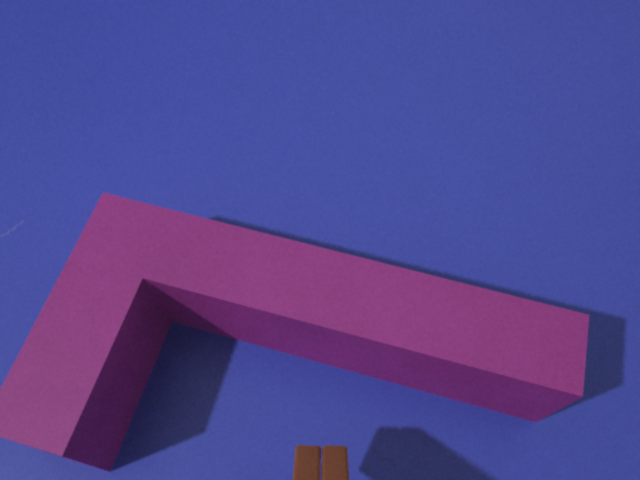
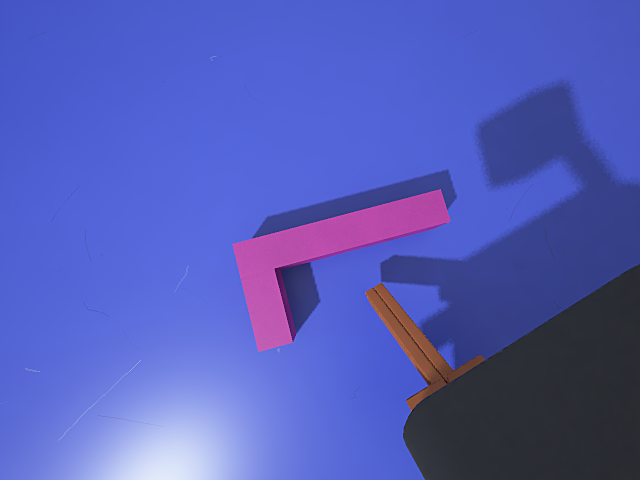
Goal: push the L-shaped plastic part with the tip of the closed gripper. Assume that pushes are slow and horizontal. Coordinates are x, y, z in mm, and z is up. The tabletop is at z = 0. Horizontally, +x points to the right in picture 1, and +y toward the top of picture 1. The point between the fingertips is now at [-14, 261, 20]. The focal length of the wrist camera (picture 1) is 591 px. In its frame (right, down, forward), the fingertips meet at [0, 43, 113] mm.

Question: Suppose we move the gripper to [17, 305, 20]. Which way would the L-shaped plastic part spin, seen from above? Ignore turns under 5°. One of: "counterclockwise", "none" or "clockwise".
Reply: counterclockwise

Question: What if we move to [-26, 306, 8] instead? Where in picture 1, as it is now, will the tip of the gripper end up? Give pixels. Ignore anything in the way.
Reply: [272, 274]

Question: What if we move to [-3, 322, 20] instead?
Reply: [370, 194]

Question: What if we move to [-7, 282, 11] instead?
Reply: [353, 367]
